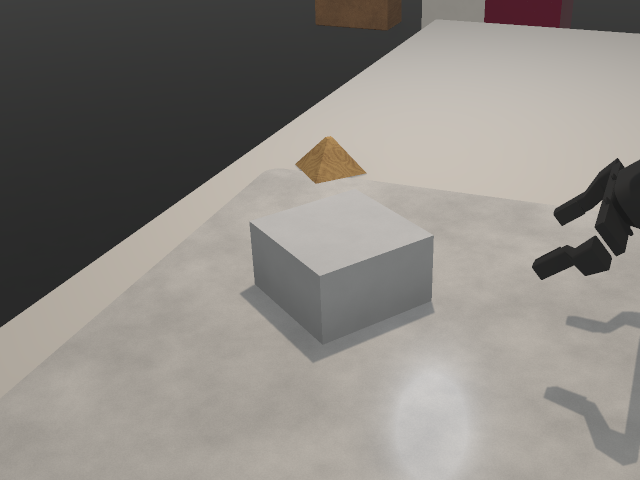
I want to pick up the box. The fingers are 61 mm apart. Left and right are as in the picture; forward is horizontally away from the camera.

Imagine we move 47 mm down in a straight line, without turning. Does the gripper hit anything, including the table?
No.
